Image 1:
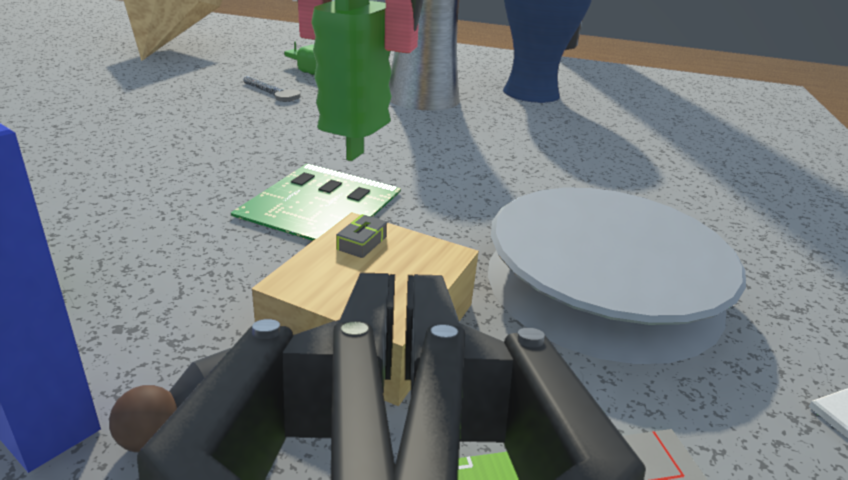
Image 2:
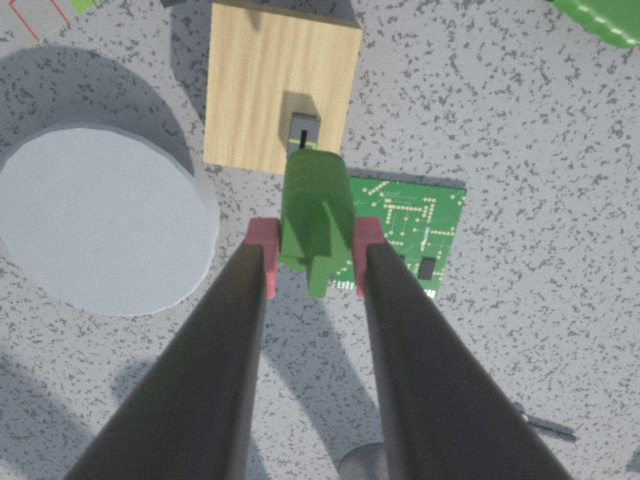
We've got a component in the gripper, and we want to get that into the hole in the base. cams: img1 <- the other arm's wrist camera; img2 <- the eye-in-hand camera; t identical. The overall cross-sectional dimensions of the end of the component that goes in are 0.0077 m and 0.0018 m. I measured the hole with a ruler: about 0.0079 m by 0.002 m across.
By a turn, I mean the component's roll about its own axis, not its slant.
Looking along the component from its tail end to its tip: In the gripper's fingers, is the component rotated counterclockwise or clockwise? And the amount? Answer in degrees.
8 degrees clockwise
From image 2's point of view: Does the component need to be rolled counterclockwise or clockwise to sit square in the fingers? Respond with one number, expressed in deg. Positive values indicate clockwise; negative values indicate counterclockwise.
-8
